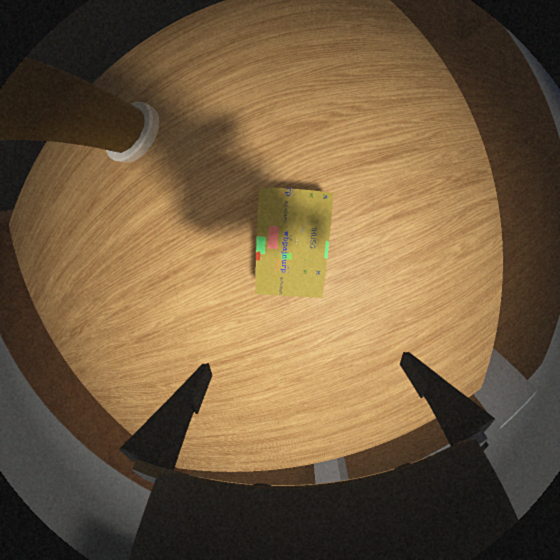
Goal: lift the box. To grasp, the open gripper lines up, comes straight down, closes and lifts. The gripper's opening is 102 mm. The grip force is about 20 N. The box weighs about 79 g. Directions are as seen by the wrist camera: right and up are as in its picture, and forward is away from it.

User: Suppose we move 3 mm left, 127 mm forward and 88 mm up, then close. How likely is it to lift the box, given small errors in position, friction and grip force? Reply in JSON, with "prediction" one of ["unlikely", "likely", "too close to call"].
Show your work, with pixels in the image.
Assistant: Open fingertips: [244, 242] and [337, 238]
Their height above the table: 21 mm
Way in: clear.
The fingers overlap it by 18 mm from their tips.
Width at the pads: 73 mm
Once gripped, the pads press on it about 5° from head-on.
Weight: about 79 g
Center of mass: [292, 241], 2 mm horizontally from the middle of where it's gripped
The pads can hold that.
Answer: {"prediction": "likely"}

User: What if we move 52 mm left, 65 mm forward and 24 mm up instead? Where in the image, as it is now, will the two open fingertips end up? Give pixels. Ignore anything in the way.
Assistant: [176, 306] and [298, 303]

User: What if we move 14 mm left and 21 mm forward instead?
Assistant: [200, 354] and [364, 349]
